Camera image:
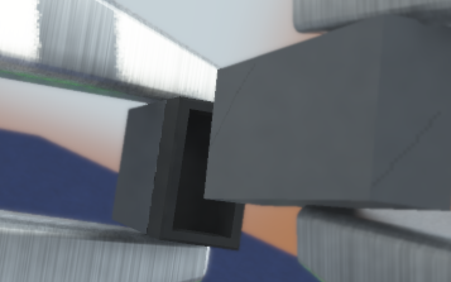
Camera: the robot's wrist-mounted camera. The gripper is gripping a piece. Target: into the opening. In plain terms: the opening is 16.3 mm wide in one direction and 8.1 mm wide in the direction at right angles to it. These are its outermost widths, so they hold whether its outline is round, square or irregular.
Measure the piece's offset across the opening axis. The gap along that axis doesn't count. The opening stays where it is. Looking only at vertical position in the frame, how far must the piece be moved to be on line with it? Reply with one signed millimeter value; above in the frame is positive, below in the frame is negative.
-4.7 mm
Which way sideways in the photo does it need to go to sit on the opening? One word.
left
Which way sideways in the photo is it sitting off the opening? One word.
right
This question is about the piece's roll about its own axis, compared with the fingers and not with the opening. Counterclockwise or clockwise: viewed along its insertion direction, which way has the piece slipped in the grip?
It has slipped clockwise in the grip.
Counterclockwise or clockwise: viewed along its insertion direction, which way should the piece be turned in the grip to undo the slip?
It should be turned counterclockwise in the grip.
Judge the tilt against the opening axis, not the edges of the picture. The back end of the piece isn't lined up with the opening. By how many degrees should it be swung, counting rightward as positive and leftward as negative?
-6°
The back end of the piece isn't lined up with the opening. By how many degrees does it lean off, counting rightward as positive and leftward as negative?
+6°
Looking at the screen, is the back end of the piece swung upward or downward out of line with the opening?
upward
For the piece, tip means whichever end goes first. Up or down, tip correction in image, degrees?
Up 2°
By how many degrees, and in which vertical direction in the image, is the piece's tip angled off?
2° down
